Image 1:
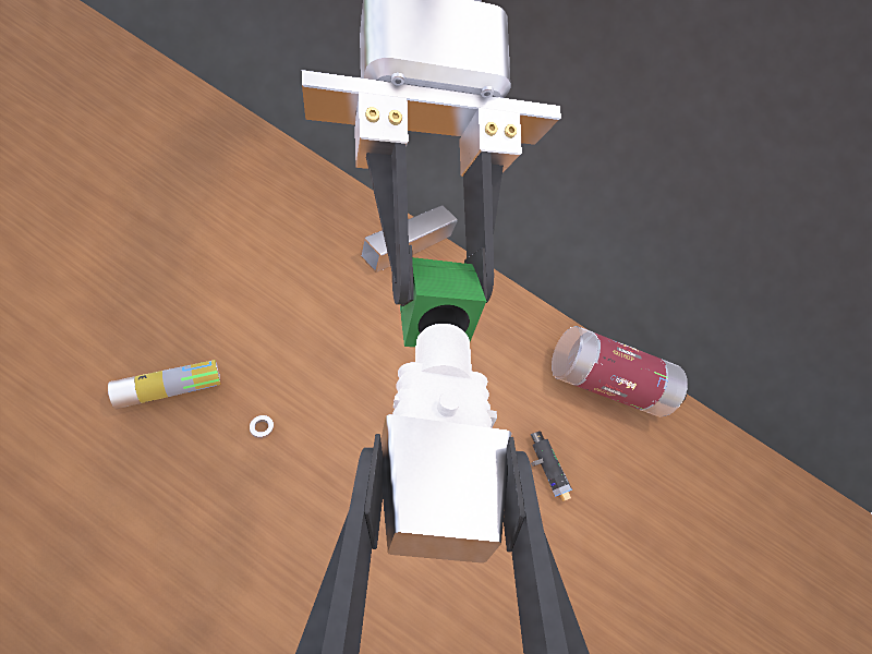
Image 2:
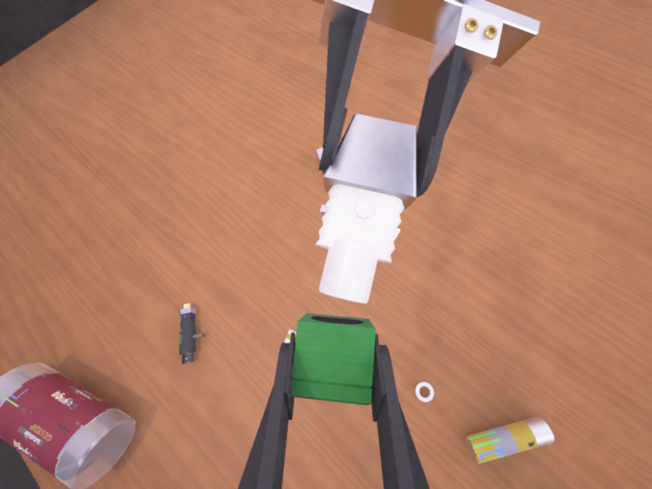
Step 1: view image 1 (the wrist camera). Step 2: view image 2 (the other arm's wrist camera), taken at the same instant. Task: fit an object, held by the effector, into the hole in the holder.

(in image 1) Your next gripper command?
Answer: Swing the object's tail end 8° to the right and 4° further from the camera, pivoting on its tip. Shift the object 2 mm to the right. Then guide it straight in.
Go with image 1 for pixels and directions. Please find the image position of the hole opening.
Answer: (443, 324)
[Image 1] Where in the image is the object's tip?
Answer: (442, 342)
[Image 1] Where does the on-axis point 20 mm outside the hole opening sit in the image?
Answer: (453, 365)
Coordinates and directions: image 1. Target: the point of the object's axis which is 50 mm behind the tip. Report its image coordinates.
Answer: (443, 474)
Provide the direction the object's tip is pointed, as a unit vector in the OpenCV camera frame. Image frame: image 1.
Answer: [0.01, -0.66, 0.75]
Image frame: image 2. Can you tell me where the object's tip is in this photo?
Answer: (342, 297)
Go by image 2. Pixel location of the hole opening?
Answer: (337, 319)
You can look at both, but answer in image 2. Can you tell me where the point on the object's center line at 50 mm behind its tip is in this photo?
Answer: (372, 171)
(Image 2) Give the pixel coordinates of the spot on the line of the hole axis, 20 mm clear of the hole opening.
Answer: (341, 265)
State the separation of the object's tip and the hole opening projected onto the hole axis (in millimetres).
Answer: 8 mm
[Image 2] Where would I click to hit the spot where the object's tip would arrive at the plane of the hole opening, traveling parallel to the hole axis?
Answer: (341, 319)
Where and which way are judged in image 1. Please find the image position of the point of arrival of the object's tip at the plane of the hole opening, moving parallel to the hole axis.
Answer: (439, 326)
